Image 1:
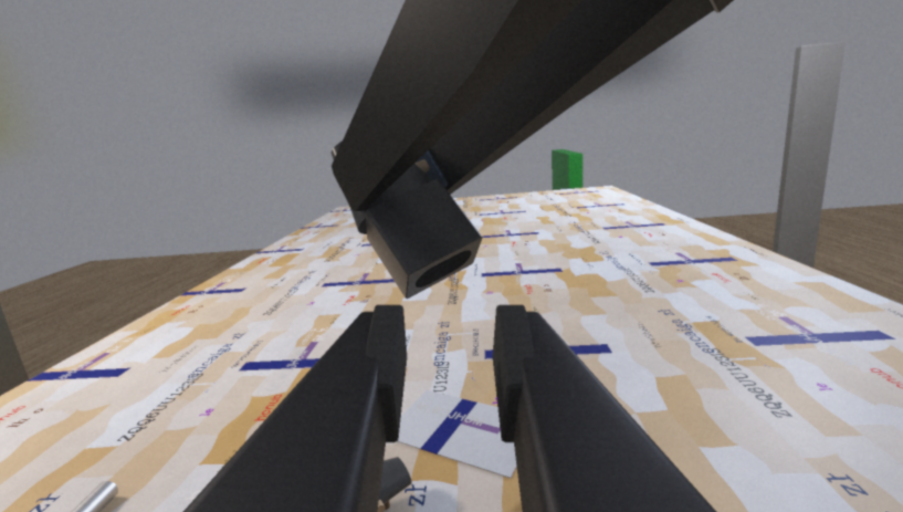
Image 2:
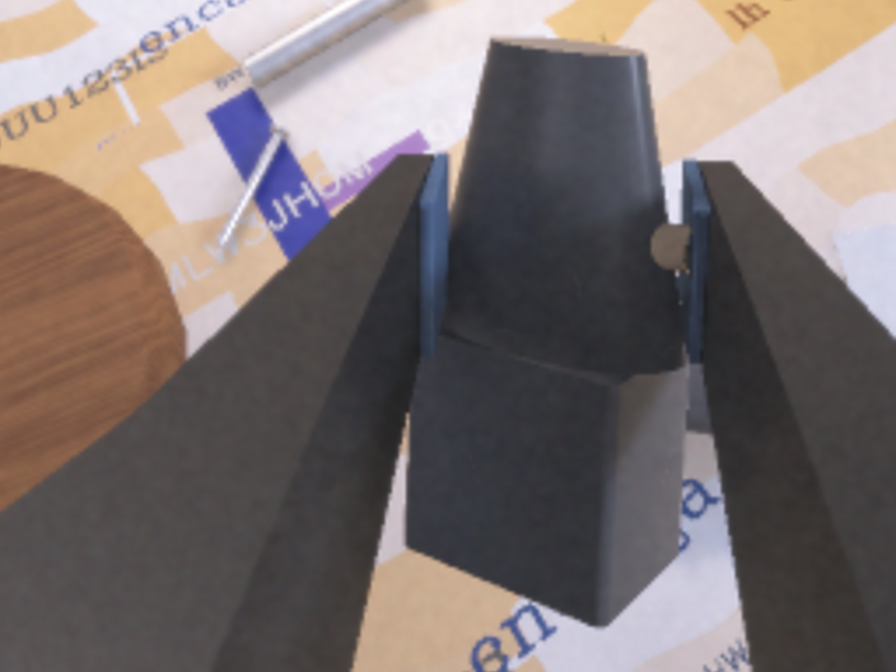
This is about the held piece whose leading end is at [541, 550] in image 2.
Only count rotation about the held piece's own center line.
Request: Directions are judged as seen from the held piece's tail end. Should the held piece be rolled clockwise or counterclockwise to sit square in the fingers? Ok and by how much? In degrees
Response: Counterclockwise, 32°
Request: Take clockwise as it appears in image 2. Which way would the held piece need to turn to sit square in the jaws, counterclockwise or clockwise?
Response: Counterclockwise
